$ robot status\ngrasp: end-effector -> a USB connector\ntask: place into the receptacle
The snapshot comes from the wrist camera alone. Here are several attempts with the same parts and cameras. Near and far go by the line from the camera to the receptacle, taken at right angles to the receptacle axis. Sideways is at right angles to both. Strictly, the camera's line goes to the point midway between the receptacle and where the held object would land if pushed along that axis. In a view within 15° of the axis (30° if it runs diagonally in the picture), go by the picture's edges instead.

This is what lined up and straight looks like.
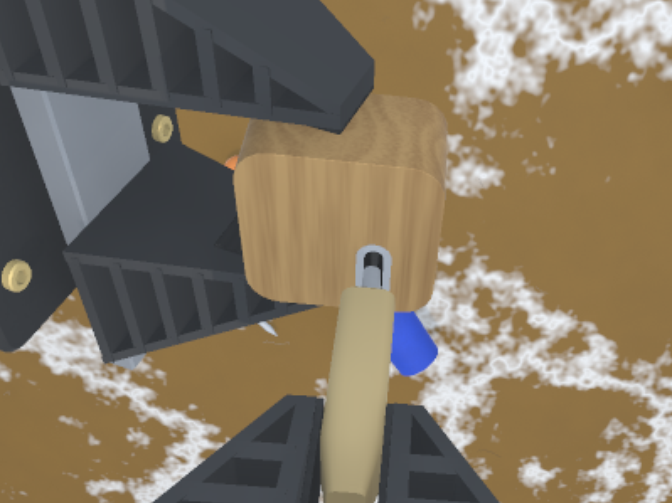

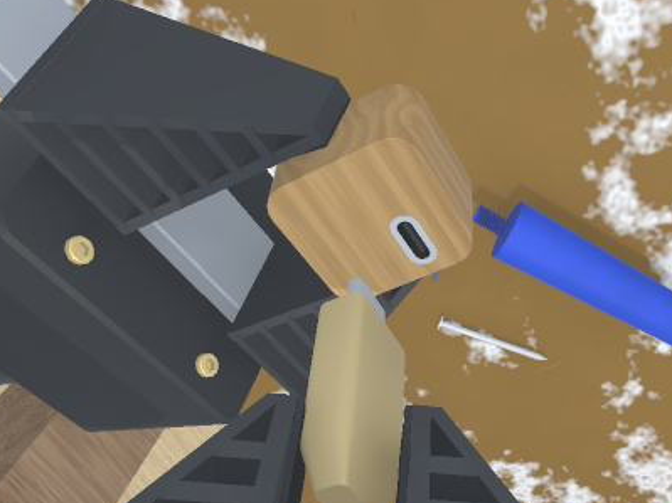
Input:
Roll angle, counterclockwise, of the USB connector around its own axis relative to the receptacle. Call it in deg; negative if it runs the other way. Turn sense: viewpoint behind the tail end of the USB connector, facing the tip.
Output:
-3
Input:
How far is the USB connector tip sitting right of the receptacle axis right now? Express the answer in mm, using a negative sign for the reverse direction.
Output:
-6.5
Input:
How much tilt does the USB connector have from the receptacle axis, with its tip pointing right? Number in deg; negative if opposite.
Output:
-1
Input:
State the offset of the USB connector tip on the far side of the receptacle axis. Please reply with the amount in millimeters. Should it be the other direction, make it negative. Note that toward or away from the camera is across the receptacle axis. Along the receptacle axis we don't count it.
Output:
-4.9

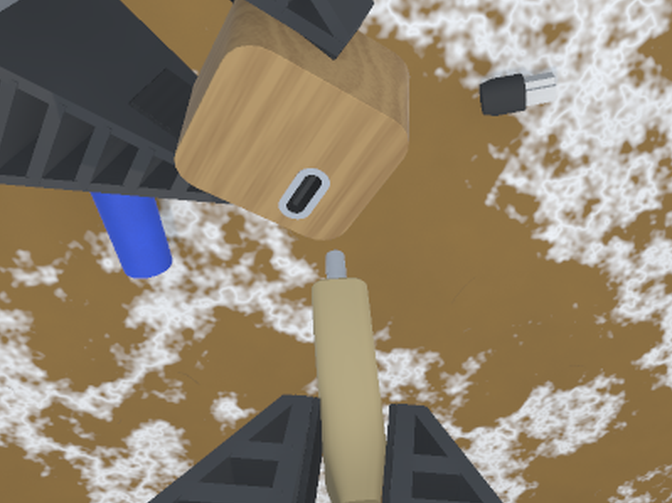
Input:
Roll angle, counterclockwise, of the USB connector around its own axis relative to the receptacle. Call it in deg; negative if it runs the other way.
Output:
29
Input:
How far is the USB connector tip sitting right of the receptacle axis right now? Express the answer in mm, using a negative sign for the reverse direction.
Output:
5.5
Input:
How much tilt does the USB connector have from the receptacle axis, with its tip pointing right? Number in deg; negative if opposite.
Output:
-8
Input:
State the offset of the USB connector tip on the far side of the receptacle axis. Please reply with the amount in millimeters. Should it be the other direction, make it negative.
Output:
-1.7

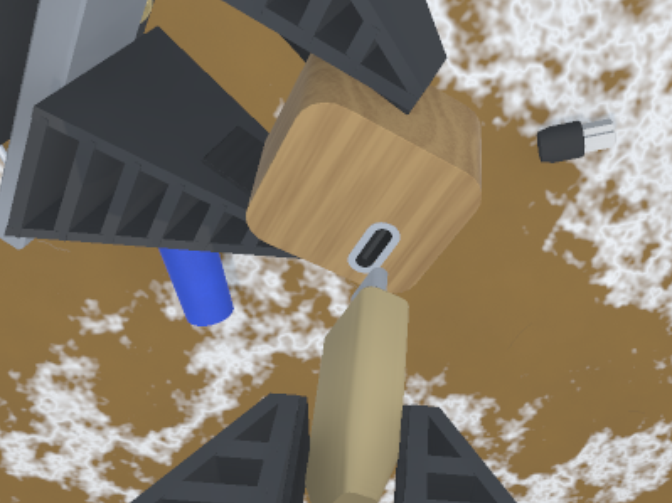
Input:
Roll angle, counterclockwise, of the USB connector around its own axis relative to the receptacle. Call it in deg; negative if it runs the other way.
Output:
0
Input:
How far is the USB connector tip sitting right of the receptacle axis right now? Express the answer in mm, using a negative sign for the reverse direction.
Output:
0.0
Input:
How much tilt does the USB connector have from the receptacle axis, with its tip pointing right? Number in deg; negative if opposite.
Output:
0
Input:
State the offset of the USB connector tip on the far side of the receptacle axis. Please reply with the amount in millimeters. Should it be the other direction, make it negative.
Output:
0.0

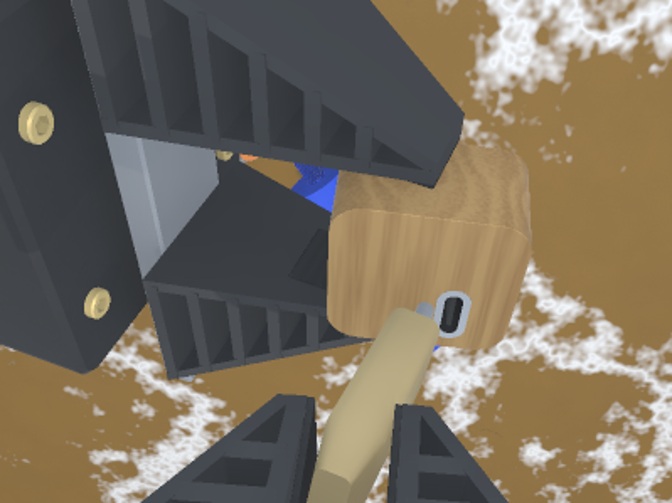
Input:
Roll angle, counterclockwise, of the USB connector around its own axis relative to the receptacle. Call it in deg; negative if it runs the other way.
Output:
-6
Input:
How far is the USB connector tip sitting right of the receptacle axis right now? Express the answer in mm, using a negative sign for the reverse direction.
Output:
-4.4
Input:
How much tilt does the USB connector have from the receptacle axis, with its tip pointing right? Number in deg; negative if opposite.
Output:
14
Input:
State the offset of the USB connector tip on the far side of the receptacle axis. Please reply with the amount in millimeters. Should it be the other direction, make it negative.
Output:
-0.9

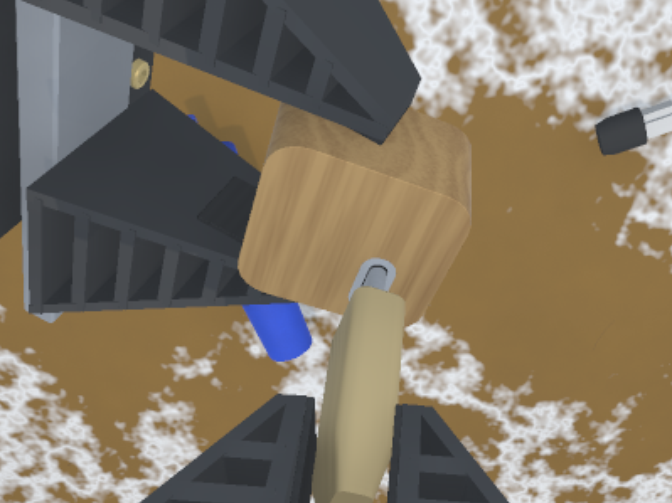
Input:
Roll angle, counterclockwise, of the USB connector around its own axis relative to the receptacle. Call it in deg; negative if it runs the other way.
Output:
0
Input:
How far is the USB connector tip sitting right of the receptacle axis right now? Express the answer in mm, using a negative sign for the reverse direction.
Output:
0.0
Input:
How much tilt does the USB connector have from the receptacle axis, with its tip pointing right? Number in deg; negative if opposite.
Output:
0
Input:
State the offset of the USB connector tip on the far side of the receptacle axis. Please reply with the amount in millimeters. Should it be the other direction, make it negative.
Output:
0.0

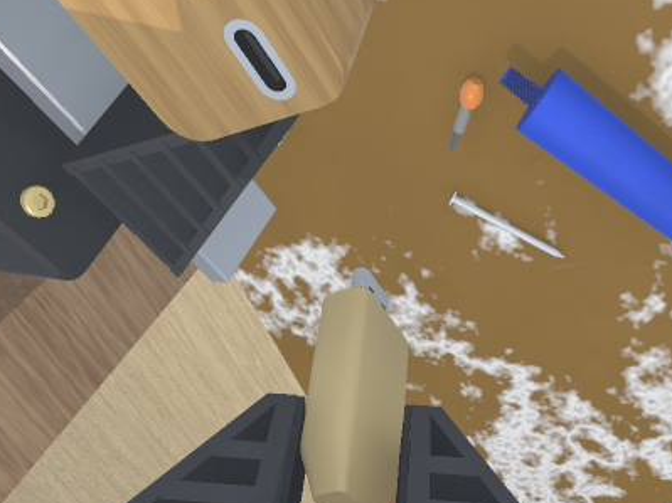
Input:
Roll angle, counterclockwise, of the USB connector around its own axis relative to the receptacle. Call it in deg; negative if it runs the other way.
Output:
0
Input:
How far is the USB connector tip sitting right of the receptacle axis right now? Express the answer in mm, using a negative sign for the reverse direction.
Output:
22.5
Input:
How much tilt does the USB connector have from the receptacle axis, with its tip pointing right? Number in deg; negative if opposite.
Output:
-5
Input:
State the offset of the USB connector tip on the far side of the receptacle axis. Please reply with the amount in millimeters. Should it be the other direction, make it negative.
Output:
23.6

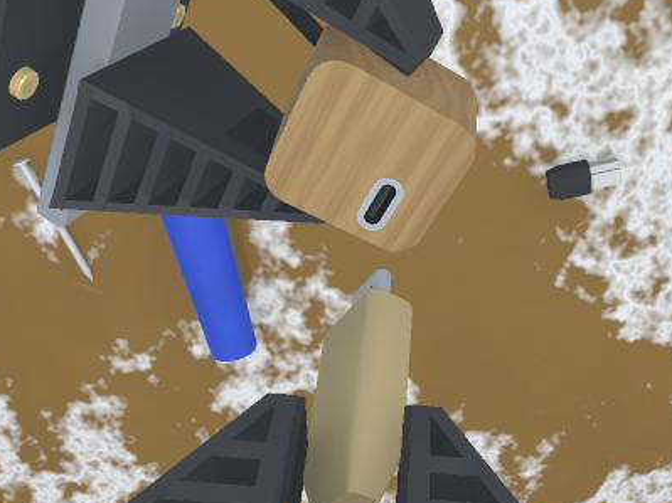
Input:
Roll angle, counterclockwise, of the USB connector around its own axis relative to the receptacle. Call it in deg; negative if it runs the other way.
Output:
-6
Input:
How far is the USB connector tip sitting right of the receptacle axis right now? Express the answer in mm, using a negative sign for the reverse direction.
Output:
0.6
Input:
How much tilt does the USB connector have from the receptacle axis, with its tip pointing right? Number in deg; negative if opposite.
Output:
-1
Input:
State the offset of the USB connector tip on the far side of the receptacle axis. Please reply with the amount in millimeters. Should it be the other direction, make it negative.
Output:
-1.5
